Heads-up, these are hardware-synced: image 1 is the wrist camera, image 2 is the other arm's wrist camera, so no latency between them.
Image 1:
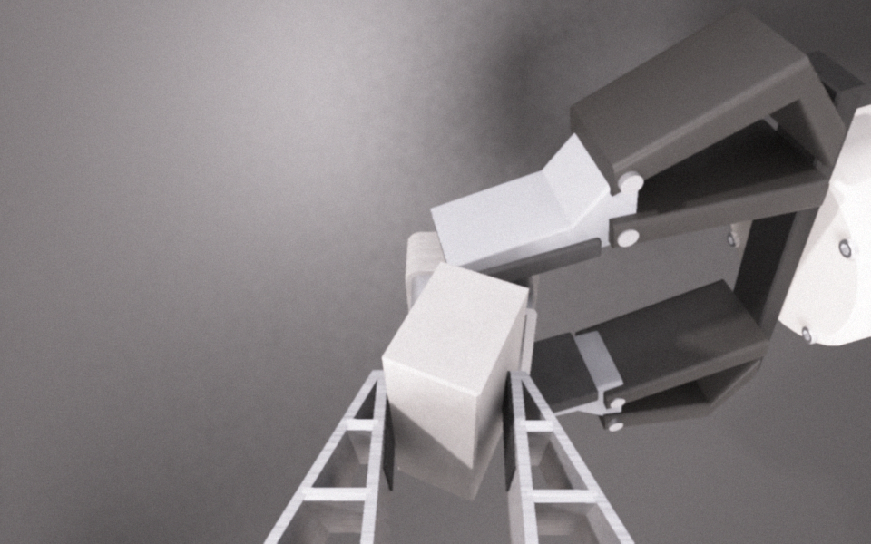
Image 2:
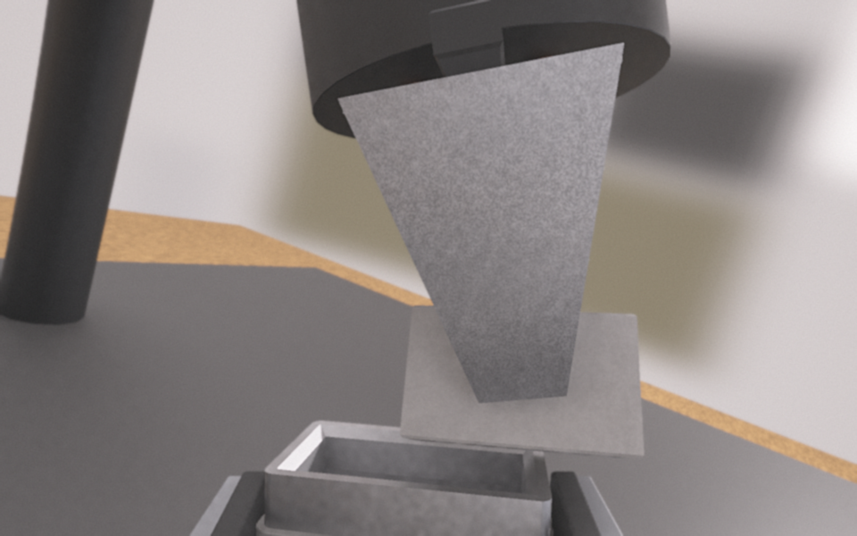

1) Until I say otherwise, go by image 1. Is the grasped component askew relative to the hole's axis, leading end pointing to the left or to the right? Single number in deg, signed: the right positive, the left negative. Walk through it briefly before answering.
Leading end at [480, 340]
20 mm back along its center line: [444, 412]
If it were straight, that would be at [484, 419]
The difference has a component of 39.3 px to the left
At about 4.94 px/mm, that's 39.3 / 4.94 = 8.0 mm
Its tail end leans asin(8.0 / 20) = 24° that way, so its leading end points to the right
Answer: 24
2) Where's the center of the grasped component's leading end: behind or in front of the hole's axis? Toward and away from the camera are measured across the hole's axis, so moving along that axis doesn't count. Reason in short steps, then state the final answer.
Image 1: leading end at [480, 340], hole at [472, 378]
Image 2: leading end at [516, 448], hole at [414, 454]
Let g be the gap along the axis, d the offset away from image 1's camera, and s the offset to the right in image 1
s ≈ 2.2 mm
In image 1 it looks -8.3 mm out along the axis: 0.83 g + 0.55 d = -8.3
In image 2 it looks 20.4 mm across the axis (right is positive): -0.99 d - 0.13 s = 20.4
Solving: g = 3.8 mm, d = -20.9 mm
Answer: In front
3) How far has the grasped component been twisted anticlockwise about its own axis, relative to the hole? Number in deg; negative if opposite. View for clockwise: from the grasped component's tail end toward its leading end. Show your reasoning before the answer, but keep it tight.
Across its leading end, its midline runs from [444, 327] to [518, 353]
Matched to the hole, that would run from [444, 328] to [518, 352]
So it's rolled about 1° clockwise
Answer: -1
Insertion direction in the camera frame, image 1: [0.02, -0.72, 0.69]
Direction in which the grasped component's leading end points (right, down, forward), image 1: [0.41, -0.67, 0.61]
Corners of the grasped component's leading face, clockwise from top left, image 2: [402, 437], [640, 458], [620, 458], [417, 440]
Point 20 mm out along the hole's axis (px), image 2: [417, 360]
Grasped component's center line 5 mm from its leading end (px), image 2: [517, 422]
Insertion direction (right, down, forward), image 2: [-0.03, 1.00, 0.06]
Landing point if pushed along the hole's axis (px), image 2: [515, 467]
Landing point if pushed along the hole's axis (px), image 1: [480, 326]
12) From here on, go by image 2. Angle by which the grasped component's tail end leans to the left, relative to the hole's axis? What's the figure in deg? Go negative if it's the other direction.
-1
